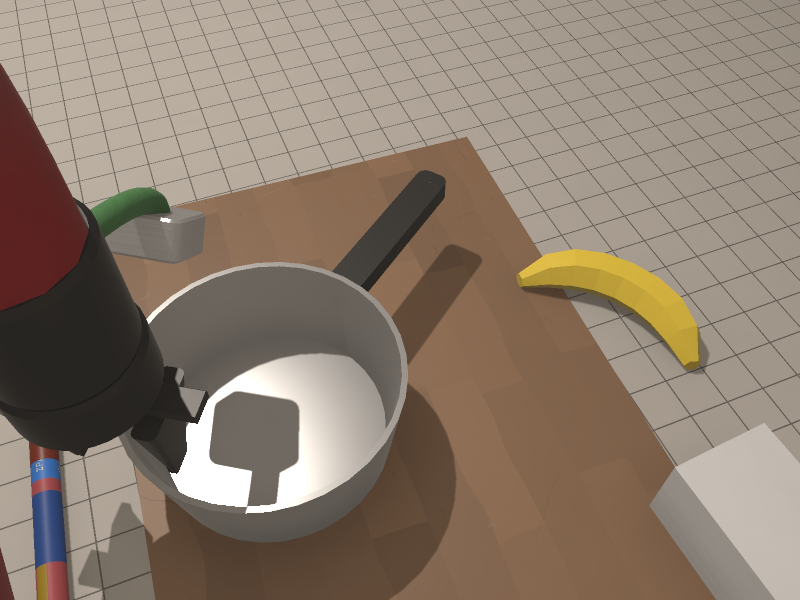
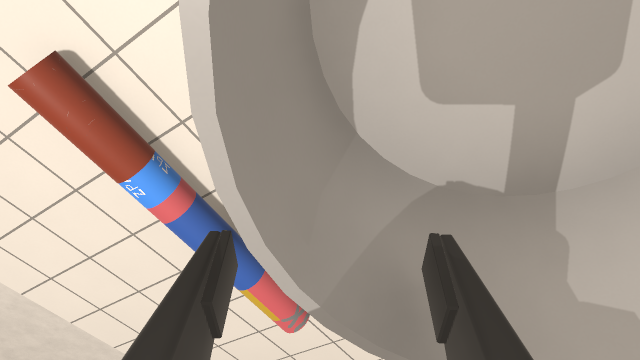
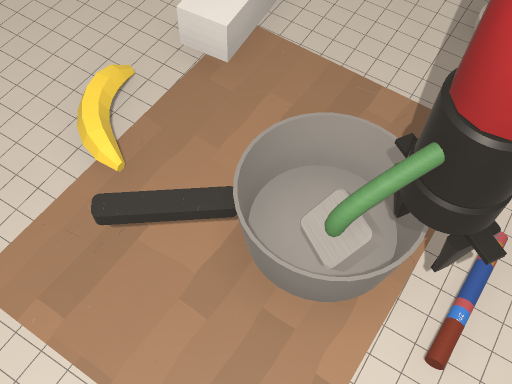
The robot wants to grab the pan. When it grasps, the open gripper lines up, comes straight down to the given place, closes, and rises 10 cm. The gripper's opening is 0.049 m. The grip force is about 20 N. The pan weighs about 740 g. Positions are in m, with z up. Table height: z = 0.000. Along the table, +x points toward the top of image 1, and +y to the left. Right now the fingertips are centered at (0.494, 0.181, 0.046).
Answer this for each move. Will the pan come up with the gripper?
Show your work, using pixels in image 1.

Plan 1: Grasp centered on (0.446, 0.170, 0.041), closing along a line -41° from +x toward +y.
Open fingertips: (96, 579) and (173, 508)
Their height above the table: 0.041 m
Way in: a finger hits the pan at (156, 476).
Answer: No.
